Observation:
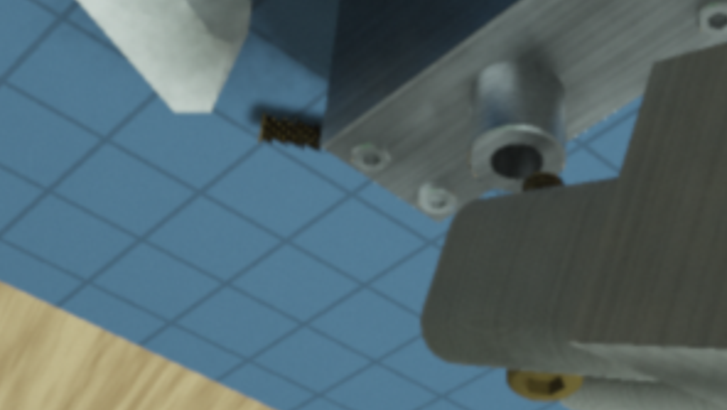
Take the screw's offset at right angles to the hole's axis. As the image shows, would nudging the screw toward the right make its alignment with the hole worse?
Yes
